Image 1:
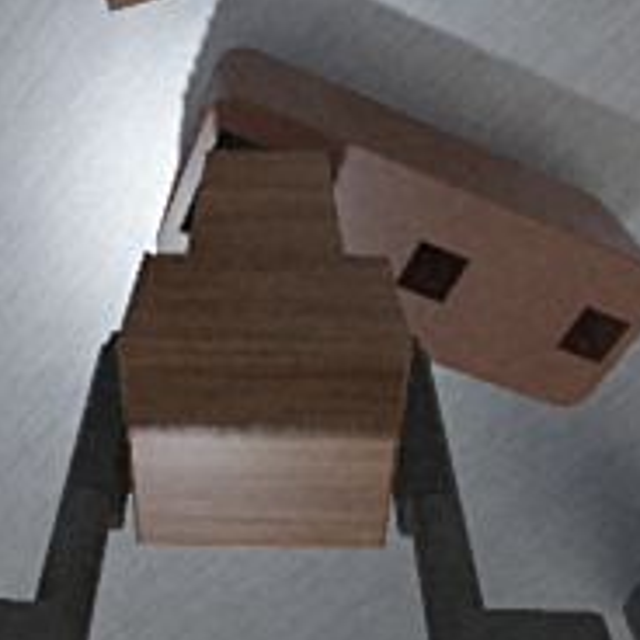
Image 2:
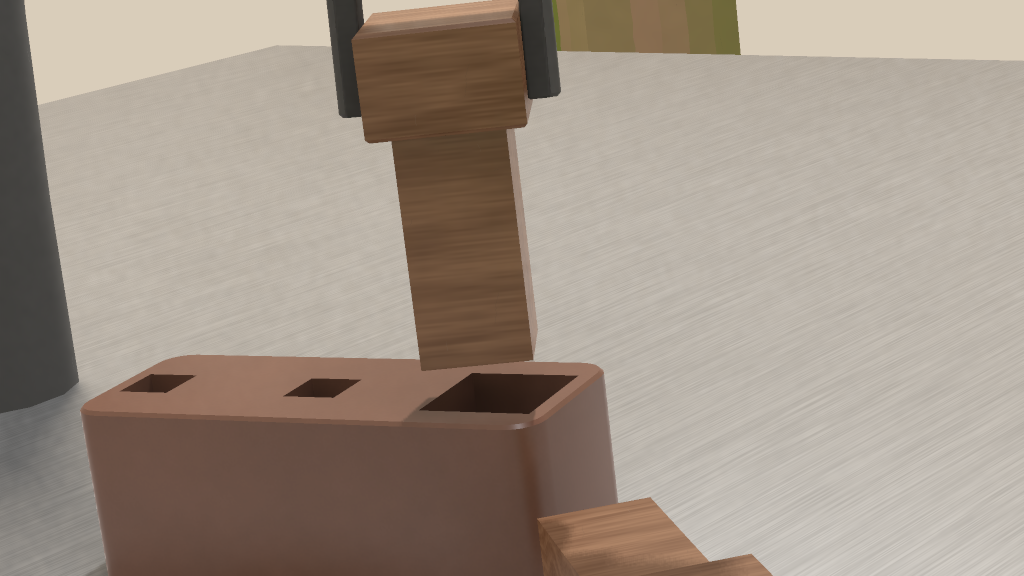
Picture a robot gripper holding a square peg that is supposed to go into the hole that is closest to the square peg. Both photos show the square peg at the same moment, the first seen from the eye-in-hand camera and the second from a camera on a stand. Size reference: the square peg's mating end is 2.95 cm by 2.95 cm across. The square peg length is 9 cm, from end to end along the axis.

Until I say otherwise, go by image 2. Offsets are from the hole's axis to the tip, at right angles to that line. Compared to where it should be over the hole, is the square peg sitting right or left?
left

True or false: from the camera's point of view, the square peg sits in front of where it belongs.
True

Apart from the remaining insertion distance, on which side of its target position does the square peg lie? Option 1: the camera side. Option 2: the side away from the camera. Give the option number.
1
